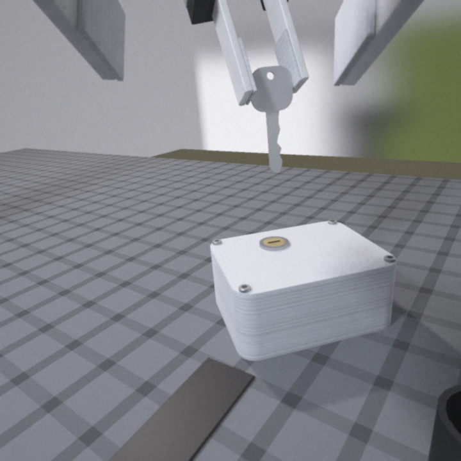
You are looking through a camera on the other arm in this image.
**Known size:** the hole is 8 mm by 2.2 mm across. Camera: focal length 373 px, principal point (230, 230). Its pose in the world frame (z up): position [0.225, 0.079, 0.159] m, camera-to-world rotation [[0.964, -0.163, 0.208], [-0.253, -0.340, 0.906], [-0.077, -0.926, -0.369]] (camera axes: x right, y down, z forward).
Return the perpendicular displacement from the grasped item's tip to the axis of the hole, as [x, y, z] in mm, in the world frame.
[-0.3, 8.1, 0.0]
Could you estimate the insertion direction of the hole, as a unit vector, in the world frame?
[0.00, 0.00, -1.00]
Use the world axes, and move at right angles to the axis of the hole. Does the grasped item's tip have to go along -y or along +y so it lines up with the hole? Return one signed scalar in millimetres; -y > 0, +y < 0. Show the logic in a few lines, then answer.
Move right ≈ -3.1 mm, along [0.94, -0.35, 0.00]
Move farther from the camera ≈ 7.5 mm, along [0.35, 0.94, 0.00]
y: -3.1 × -0.35 + 7.5 × 0.94 = 8.1 mm
Answer: -8.1
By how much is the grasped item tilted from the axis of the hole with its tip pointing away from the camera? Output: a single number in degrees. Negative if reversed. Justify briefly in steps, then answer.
If it were straight, the grasped item would be seen about 77° from end-on
It's seen about 84° from end-on
Its top leans 84 - 77 = 7° farther from the camera, so its tip points closer to the camera
Answer: -7
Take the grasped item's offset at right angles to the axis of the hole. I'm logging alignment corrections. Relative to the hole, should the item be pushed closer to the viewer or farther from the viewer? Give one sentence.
It should be pushed farther from the viewer.
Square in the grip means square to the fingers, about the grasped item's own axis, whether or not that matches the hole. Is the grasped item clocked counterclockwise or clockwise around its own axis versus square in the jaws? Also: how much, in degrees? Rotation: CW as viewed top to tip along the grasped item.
Hard to tell from this view: probably between 28 deg clockwise and 7 deg counterclockwise. A closer look or another angle would help.
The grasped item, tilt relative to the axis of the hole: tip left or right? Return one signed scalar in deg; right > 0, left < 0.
+2
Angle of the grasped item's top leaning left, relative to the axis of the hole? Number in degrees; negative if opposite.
+2
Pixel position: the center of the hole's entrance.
(274, 241)
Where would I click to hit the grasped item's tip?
(276, 172)
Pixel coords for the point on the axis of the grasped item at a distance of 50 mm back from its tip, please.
(270, 78)
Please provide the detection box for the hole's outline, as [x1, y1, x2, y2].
[267, 240, 280, 243]
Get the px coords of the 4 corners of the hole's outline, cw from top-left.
(267, 242), (279, 240), (280, 241), (268, 243)
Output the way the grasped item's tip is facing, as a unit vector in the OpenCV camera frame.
[0.10, 0.96, 0.25]
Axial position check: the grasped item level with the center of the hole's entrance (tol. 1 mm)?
no
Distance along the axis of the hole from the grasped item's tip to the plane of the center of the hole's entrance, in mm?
46.2 mm
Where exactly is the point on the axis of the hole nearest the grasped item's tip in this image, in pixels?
(271, 169)
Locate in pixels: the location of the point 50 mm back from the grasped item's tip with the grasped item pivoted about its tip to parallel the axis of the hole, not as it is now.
(273, 77)
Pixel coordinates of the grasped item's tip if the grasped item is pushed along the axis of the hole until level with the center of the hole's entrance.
(279, 246)
